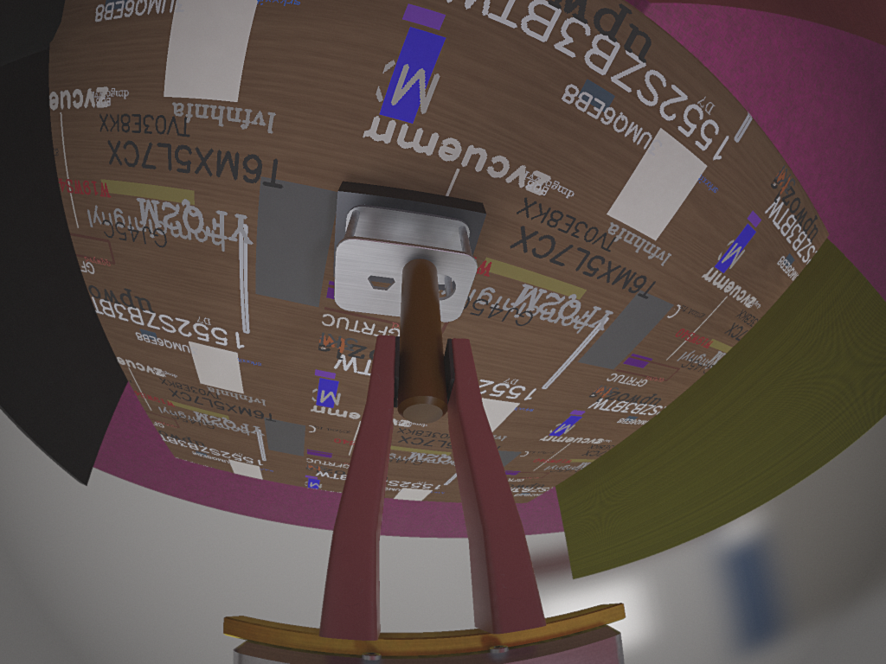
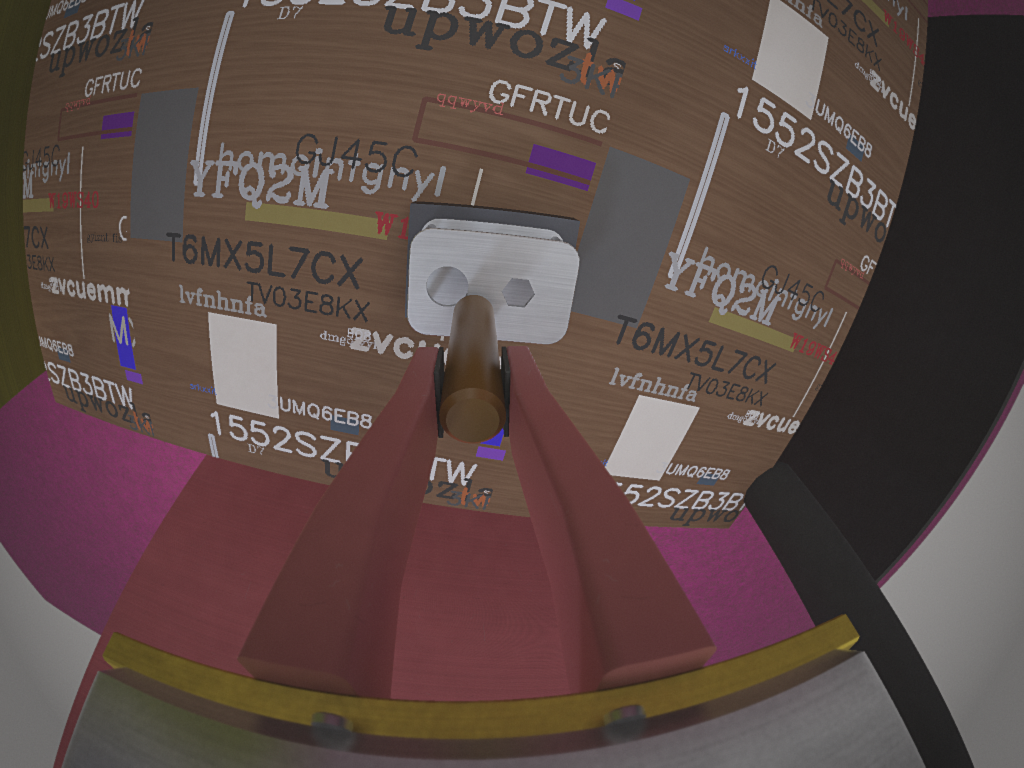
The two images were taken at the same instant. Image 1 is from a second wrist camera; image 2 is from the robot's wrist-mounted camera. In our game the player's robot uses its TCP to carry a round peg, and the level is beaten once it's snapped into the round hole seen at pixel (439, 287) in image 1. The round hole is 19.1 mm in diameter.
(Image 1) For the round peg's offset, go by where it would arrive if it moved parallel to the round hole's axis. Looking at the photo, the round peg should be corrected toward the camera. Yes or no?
No
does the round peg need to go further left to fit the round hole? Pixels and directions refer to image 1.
no
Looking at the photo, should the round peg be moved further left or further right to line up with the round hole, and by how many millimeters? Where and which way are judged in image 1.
Further right, 10 mm
